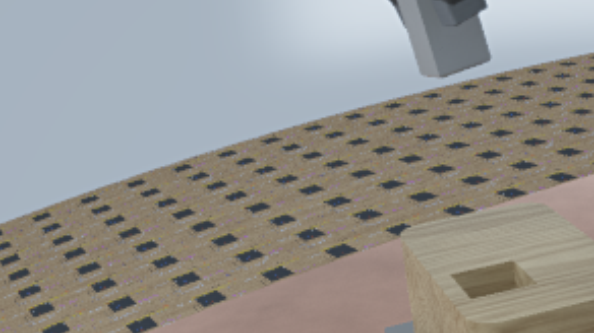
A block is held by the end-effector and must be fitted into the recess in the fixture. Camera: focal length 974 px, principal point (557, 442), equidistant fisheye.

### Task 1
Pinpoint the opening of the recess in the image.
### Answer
(492, 279)
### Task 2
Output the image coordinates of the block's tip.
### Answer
(456, 69)
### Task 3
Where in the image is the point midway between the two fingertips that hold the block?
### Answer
(445, 18)
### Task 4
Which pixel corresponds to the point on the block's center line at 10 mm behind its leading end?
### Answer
(446, 35)
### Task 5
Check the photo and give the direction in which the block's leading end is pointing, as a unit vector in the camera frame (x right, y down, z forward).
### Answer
[0.25, 0.82, 0.52]
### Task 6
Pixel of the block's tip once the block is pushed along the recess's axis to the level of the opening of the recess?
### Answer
(478, 282)
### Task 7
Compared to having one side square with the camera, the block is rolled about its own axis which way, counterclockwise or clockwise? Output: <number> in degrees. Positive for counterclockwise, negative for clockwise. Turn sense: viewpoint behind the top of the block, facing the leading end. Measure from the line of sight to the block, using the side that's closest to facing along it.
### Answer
+19
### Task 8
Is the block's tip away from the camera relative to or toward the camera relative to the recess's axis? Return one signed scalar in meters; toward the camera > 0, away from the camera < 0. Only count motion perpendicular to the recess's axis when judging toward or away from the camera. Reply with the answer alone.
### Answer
+0.001
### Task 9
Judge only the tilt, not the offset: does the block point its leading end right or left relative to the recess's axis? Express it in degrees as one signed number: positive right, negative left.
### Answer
+11
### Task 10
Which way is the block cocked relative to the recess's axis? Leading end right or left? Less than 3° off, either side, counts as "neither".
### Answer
right
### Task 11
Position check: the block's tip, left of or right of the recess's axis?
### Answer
left
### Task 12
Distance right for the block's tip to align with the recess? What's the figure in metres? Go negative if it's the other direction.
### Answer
+0.004
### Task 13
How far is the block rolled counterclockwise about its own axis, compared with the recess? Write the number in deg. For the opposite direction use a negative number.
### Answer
+5
